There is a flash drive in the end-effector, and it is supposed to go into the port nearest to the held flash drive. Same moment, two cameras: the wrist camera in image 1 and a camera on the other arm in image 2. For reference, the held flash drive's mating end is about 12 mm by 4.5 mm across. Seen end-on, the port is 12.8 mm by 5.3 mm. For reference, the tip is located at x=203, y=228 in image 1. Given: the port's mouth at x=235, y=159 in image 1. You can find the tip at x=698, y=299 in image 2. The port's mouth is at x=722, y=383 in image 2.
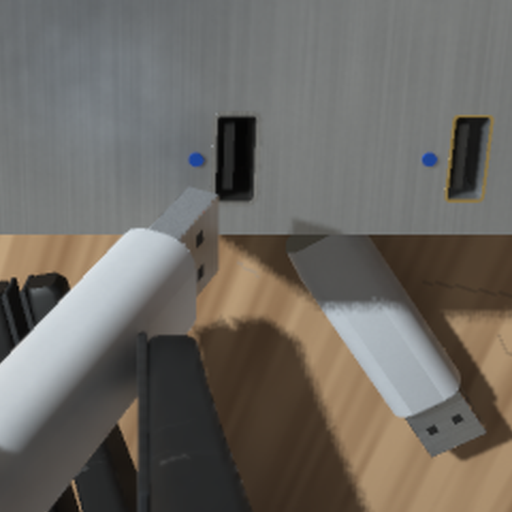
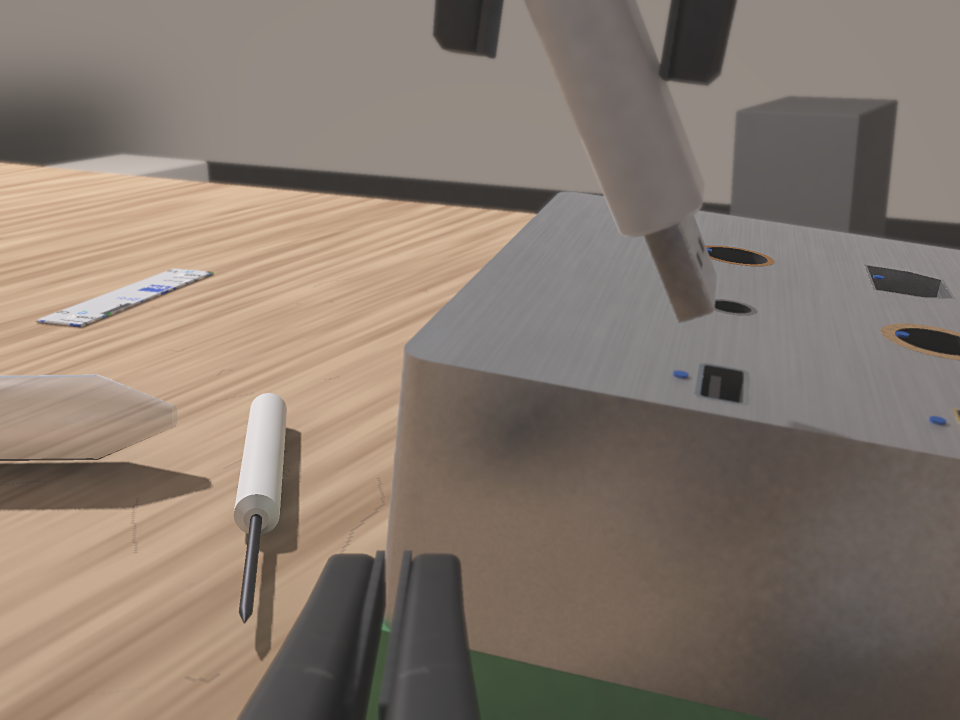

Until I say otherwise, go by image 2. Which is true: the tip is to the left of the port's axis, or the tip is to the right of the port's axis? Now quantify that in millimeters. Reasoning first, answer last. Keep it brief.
Tip at x=698, y=299, port at x=722, y=383
Gap along the axis ≈ 11.7 mm
Pushed straight in, it lands at x=682, y=388
Its miss has a component of 38.7 px to the left
Scale that way ≈ 8.01 px/mm
Offset = 38.7 / 8.01 = 4.8 mm
Final answer: left, 4.8 mm
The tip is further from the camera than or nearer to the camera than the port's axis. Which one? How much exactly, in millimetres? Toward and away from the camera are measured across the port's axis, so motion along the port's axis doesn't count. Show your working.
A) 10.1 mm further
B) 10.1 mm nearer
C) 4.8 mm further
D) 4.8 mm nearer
Image 2: tip at x=698, y=299, port at x=722, y=383
Image 1: tip at x=203, y=228, port at x=235, y=159
Let g be the gap along the axis, d the offset away from image 2's camera, and s the offset to the right in image 2
s ≈ -4.8 mm
In image 2 it looks 9.5 mm out along the axis: 0.95 g + 0.32 d + 0.01 s = 9.5
In image 1 it looks 8.0 mm out along the axis: 0.4 g - 0.89 d + 0.2 s = 8.0
Solving: g = 11.7 mm, d = -4.8 mm
Final answer: D
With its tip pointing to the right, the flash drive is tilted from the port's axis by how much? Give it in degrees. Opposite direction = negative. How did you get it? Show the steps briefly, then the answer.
Tip at x=698, y=299
30 mm back along its center line: x=608, y=69
If it were straight, that would be at x=744, y=47
The difference has a component of 128.0 px to the left
At about 8.87 px/mm, that's 128.0 / 8.87 = 14.4 mm
Its rear end leans asin(14.4 / 30) = 29° that way, so its tip points to the right
Final answer: 29
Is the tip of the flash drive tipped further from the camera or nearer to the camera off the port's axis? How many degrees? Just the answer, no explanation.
further, 9°
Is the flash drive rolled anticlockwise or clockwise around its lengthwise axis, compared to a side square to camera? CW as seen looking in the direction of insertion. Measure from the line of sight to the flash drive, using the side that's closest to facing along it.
clockwise
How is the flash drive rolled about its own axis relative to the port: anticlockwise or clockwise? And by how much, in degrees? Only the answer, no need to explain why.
0°
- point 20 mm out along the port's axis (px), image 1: x=248, y=224
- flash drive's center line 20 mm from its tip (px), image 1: x=128, y=315
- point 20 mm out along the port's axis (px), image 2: x=752, y=232
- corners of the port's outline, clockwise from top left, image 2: x=704, y=364, x=744, y=371, x=742, y=404, x=699, y=396
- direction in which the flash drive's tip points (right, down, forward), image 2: [0.40, 0.86, 0.32]
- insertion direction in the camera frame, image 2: [-0.11, 0.94, 0.33]
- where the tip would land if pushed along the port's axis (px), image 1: x=199, y=190
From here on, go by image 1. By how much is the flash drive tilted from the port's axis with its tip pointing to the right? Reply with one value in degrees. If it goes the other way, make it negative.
30
